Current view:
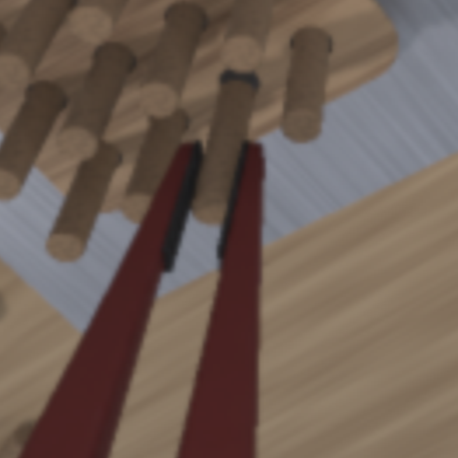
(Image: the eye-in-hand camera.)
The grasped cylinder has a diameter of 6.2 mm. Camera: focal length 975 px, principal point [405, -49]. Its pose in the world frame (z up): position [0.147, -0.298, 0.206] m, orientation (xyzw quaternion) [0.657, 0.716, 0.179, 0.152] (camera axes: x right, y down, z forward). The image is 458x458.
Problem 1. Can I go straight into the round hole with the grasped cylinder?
Yes. It's lined up and straight, so slide it straight in.
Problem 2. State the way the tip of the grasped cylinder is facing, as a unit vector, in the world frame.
[0.00, -0.01, -1.00]
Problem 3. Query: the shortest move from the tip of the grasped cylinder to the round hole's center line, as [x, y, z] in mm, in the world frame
[-0.4, 0.0, 0.0]
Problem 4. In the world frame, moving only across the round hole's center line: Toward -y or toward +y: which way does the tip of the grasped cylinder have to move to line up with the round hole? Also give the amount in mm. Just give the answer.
0.0 mm
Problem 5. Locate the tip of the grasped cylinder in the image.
[237, 93]
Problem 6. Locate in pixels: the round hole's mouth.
[238, 83]
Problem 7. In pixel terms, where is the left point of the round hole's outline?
[218, 78]
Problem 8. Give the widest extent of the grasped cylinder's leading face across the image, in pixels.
36 px
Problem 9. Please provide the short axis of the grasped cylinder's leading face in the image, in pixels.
29 px
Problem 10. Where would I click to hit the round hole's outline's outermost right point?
[259, 87]
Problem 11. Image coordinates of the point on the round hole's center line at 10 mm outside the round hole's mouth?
[230, 117]
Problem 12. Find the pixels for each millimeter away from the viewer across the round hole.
4.7
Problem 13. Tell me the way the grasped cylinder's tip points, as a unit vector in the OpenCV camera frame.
[-0.03, -0.46, 0.89]
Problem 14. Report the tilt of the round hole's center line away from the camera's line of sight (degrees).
36 degrees
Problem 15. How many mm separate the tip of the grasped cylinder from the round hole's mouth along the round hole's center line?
2.6 mm
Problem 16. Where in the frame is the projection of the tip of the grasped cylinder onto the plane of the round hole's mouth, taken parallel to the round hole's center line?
[239, 85]
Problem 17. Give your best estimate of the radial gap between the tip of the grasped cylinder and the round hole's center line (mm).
0.4 mm
